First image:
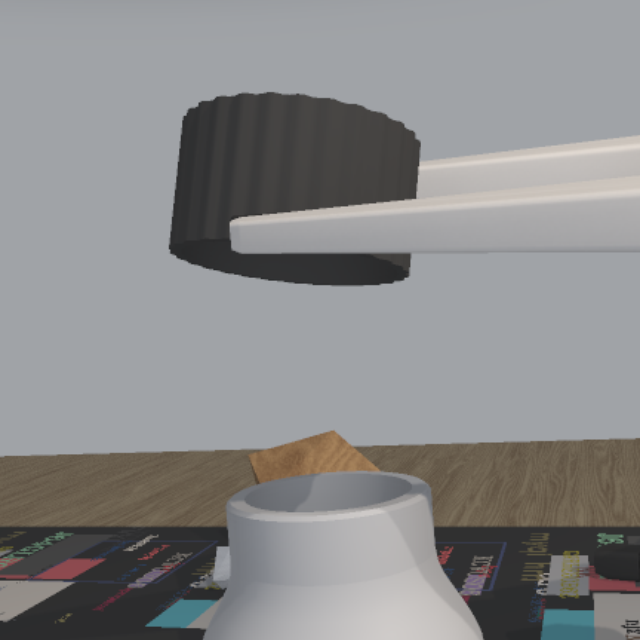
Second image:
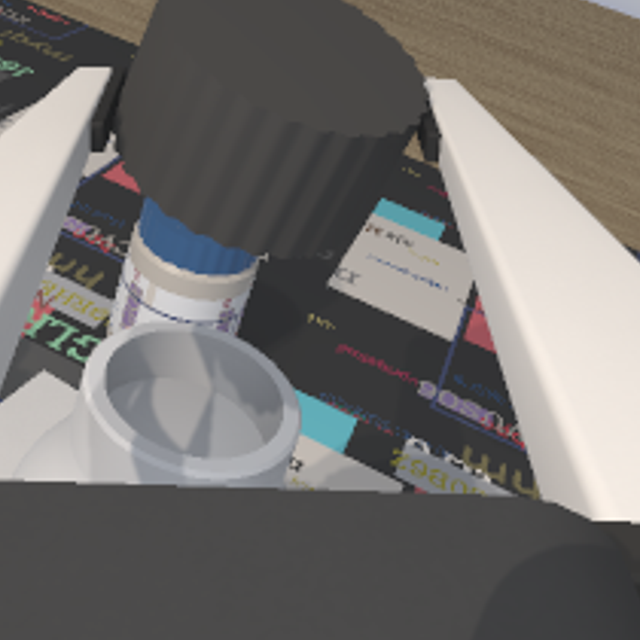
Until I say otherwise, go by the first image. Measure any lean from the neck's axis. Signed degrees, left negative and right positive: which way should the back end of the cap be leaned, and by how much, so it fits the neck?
-10°
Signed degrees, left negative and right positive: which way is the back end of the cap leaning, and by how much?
+10°
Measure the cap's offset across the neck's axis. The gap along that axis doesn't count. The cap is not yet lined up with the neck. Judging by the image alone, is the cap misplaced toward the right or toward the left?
Toward the left
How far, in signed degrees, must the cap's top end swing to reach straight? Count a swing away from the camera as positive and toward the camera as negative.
-7°
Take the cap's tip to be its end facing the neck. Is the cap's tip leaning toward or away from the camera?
It's leaning toward the camera.
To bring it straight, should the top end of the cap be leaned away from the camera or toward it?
Lean it 7 degrees toward the camera.
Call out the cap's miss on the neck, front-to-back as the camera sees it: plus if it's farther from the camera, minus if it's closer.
-4 mm
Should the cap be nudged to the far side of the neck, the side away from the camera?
Yes
